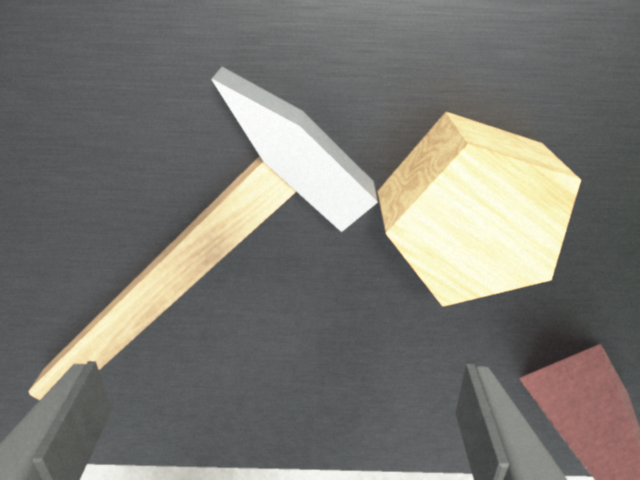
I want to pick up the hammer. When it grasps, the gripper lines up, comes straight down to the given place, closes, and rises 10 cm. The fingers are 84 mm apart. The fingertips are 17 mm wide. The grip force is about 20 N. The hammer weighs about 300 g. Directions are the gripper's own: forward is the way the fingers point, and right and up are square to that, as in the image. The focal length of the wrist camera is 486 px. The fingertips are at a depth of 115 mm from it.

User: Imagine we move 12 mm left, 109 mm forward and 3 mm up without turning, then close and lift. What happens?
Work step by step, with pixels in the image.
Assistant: Open fingertips: [174, 180] and [371, 181]
Their height above the table: 29 mm
Way in: clear.
Between the pads: nothing. They close 6 mm short of it.
Answer: The fingers miss it, and close on air.
